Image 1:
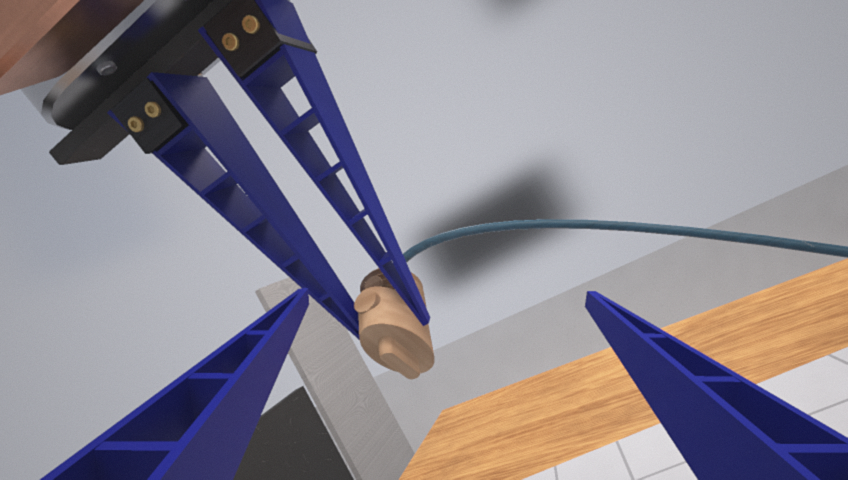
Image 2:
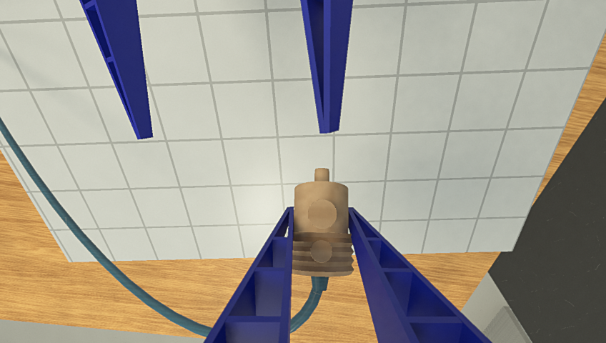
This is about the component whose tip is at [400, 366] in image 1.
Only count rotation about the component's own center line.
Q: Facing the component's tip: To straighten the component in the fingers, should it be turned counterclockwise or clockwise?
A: Counterclockwise

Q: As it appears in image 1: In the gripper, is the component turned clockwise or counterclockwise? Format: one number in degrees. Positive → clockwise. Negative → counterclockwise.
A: 3

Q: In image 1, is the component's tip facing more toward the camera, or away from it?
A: Toward
